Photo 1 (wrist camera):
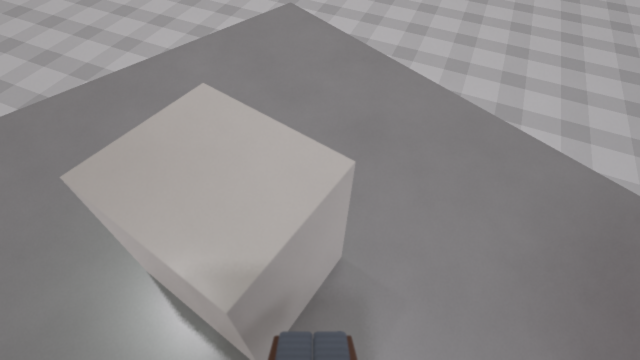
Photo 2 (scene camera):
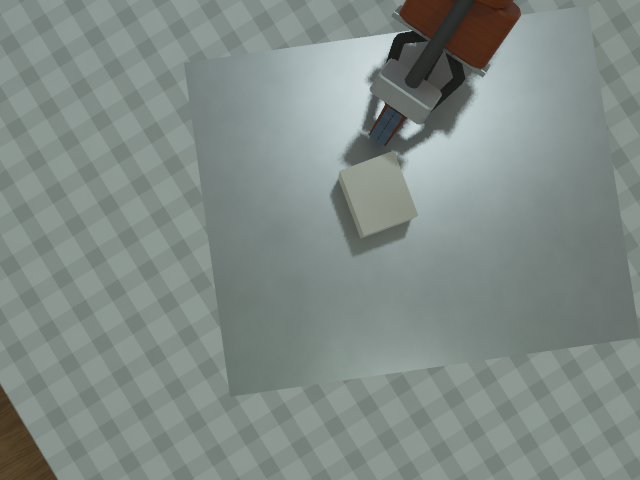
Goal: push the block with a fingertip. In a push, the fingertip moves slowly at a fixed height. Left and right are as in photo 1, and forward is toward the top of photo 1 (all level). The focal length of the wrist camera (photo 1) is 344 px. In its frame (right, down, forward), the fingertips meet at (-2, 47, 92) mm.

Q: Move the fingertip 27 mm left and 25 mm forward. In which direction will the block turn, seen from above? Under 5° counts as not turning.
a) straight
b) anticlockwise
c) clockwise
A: c
